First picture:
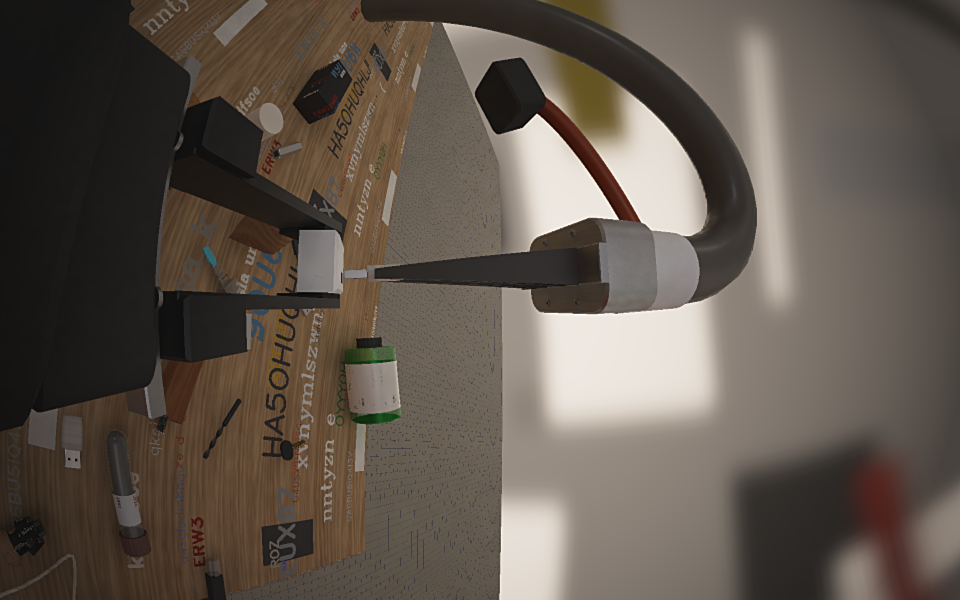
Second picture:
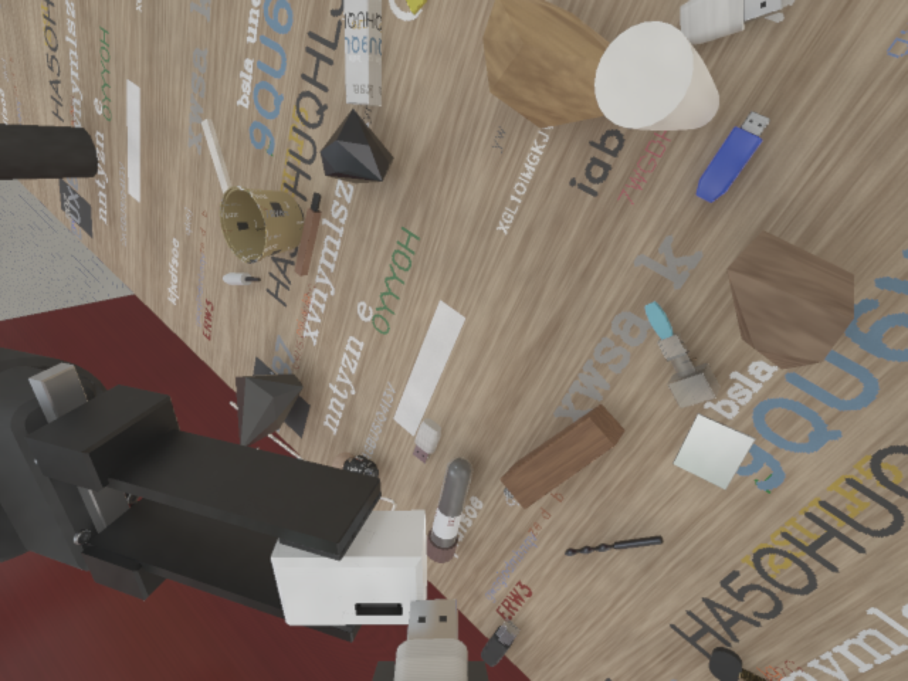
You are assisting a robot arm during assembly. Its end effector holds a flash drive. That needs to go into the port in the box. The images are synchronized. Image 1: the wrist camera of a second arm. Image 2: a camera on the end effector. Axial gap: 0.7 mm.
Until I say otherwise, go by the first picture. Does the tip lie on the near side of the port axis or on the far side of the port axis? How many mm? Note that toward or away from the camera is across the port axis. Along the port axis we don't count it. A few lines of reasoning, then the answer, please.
The first picture: tip at [344, 275], port at [341, 278]
The second picture: tip at [434, 605], port at [378, 609]
Let g be the gap along the axis, d the offset away from the first picture's camera, and s the offset downward in the first picture
s ≈ -1.5 mm
In the first picture it looks 1.7 mm out along the axis: 1.0 g + 0.07 d = 1.7
In the second picture it looks 14.1 mm across the axis (right is positive): 0.97 d + 0.24 s = 14.1
Solving: g = 0.7 mm, d = 14.9 mm
Answer: far side, 14.9 mm
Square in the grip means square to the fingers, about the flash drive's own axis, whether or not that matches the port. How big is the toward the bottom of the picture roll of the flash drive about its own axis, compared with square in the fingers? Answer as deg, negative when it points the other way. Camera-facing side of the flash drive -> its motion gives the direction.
3
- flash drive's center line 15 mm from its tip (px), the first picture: [372, 273]
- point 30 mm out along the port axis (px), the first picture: [402, 278]
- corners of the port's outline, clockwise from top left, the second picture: [354, 603], [402, 603], [403, 615], [355, 615]
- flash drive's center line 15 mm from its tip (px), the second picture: [431, 662]
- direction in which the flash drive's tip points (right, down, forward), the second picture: [0.00, -0.40, 0.92]
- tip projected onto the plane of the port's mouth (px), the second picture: [434, 602]
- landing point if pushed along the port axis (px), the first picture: [343, 275]
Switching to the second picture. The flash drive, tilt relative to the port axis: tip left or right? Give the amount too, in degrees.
0°
